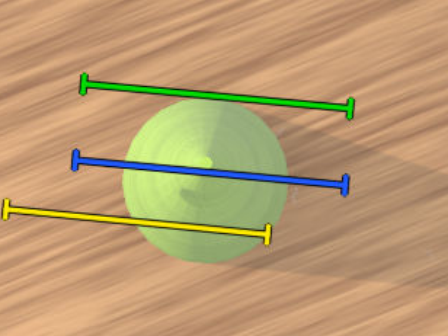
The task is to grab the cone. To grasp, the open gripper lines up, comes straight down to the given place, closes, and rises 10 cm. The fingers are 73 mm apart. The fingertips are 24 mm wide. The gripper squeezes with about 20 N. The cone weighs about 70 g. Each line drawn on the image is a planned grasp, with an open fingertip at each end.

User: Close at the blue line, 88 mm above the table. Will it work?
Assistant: Yes.
